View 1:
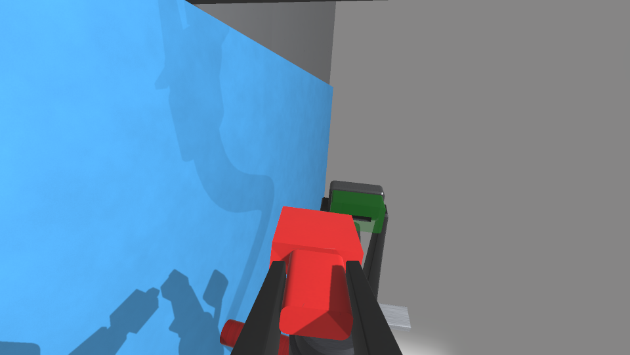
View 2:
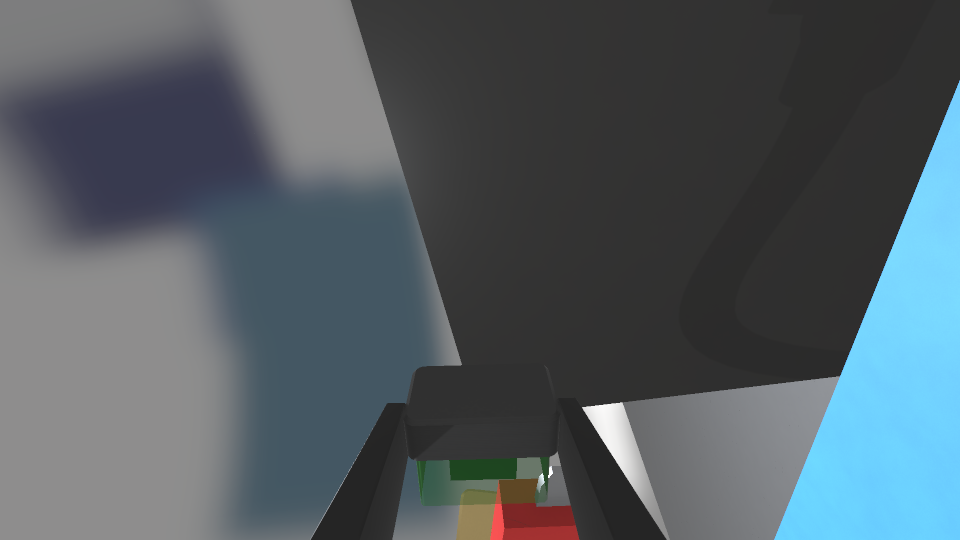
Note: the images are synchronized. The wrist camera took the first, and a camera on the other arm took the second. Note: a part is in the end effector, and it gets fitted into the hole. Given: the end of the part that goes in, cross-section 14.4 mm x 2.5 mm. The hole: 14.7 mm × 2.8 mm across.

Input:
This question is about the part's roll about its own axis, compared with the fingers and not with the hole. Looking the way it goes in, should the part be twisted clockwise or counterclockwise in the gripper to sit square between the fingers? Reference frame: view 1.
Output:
It should be twisted counterclockwise in the gripper.

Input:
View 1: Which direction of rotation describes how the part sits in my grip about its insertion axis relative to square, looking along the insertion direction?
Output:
Clockwise

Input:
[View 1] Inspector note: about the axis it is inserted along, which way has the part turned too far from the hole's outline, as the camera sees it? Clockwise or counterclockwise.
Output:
clockwise

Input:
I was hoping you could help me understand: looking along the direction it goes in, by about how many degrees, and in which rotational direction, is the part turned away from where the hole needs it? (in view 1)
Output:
3.3° clockwise

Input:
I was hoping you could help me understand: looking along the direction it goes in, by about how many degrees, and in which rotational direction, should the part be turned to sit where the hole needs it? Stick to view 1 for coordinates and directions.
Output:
3.3° counterclockwise

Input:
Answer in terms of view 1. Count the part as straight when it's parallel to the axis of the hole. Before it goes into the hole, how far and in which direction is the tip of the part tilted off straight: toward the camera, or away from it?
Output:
7.4° away from the camera

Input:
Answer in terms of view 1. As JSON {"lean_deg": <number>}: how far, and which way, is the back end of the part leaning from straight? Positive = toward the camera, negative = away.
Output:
{"lean_deg": 7.4}

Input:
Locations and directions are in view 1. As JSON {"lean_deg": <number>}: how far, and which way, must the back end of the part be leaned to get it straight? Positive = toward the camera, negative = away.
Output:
{"lean_deg": -7.4}

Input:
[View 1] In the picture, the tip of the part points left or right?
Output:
left

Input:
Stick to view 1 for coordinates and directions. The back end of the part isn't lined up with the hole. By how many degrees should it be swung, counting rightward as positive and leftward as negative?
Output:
-5.3°

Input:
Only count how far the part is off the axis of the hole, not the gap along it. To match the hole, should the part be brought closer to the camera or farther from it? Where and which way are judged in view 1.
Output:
Farther

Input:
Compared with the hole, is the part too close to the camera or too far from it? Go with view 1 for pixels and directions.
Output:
Too close

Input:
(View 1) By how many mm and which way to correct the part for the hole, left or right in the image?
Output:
20.6 mm right

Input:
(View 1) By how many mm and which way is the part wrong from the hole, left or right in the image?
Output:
20.6 mm left

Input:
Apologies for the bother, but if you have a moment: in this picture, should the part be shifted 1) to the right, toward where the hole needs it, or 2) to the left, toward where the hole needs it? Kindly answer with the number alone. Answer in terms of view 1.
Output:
1
